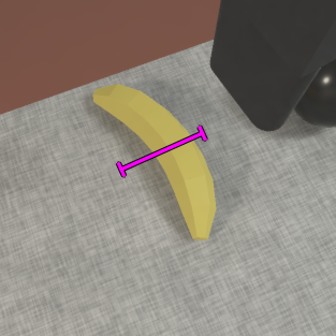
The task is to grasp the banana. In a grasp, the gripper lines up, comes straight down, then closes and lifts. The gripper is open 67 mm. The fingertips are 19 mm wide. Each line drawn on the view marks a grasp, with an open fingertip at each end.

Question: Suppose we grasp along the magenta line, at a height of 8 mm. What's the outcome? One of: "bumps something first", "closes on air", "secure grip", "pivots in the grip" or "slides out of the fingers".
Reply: secure grip
